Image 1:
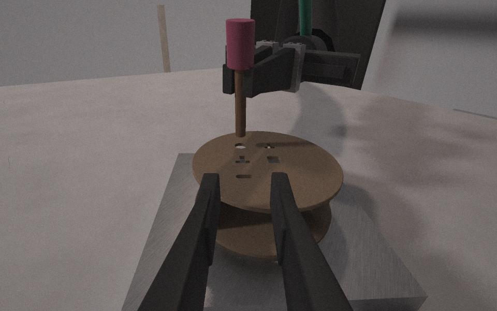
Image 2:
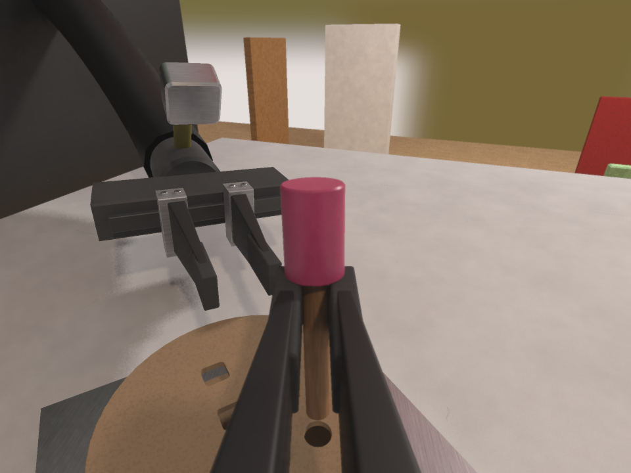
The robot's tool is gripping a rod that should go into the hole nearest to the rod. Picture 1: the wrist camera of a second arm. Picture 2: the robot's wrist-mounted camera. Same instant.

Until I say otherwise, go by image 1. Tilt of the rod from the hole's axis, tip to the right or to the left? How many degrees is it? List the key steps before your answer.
Tip at (240, 134)
50 mm back along its center line: (240, 70)
If it were straight, that would be at (243, 68)
The difference has a component of 2.7 px to the left
At about 1.46 px/mm, that's 2.7 / 1.46 = 1.8 mm
Its upper end leans asin(1.8 / 50) = 2° that way, so its tip points to the right
Final answer: Right, 2°

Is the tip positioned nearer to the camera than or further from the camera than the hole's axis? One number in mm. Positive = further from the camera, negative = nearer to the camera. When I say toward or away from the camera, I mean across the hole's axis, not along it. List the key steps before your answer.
Image 1: tip at (240, 134), hole at (240, 145)
Image 2: tip at (317, 410), hole at (317, 433)
Let g be the gap along the axis, d the offset away from image 1's camera, and s the offset to the right in image 1
s ≈ -0.5 mm
In image 1 it looks 8.7 mm out along the axis: 0.89 g + 0.45 d = 8.7
In image 2 it looks 6.9 mm out along the axis: 0.56 g - 0.74 d - 0.37 s = 6.9
Solving: g = 10.4 mm, d = -1.2 mm
Final answer: -1.2

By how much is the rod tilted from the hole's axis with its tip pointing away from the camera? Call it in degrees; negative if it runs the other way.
7

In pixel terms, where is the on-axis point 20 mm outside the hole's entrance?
(241, 122)

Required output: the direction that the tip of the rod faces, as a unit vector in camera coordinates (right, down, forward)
[-0.01, 0.81, 0.59]

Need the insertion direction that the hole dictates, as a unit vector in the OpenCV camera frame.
[-0.05, 0.88, 0.48]

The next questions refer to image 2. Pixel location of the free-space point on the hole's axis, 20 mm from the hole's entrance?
(318, 394)

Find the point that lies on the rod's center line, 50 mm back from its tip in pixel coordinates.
(314, 281)

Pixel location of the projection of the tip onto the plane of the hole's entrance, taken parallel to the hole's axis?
(317, 430)

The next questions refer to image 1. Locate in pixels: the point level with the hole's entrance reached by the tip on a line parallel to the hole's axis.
(240, 146)
